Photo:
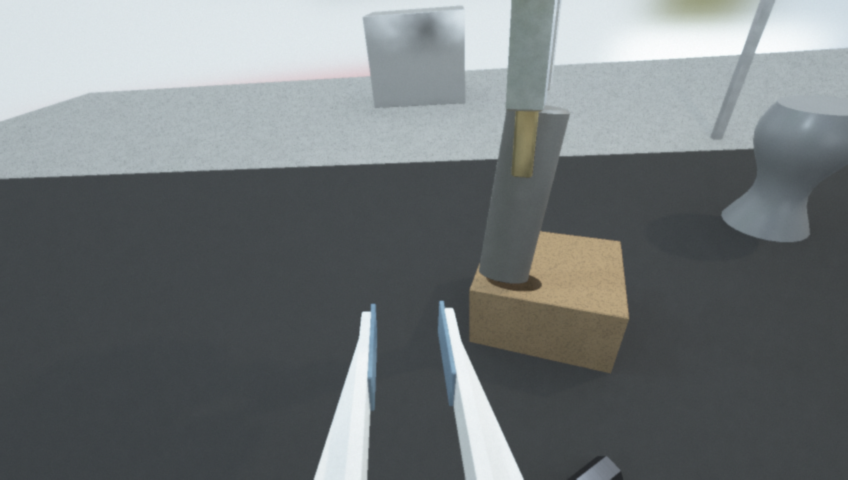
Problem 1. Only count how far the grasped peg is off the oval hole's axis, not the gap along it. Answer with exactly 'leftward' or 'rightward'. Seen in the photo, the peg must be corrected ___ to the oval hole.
rightward
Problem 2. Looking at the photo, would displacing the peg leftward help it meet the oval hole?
No
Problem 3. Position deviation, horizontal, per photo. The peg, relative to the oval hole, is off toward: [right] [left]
Left
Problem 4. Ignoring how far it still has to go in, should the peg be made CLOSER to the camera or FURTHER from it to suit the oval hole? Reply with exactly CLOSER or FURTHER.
FURTHER
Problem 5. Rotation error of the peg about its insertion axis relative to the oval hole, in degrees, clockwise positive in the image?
-7.0
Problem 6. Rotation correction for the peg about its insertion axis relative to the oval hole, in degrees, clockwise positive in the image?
+7.0
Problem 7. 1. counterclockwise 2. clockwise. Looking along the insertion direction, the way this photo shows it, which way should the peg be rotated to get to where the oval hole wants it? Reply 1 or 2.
2
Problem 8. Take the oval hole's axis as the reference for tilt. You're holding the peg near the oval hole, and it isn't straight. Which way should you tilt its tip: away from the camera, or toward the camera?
away
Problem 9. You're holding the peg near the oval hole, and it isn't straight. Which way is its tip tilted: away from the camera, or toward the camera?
toward
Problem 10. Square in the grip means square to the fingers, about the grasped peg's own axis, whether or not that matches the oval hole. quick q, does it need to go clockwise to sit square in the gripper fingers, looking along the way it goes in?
yes
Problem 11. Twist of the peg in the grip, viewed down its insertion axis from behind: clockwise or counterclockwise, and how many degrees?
Counterclockwise 6.7°
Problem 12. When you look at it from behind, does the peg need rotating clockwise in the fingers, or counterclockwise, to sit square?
clockwise
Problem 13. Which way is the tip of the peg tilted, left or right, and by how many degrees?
Left, 6.6 degrees
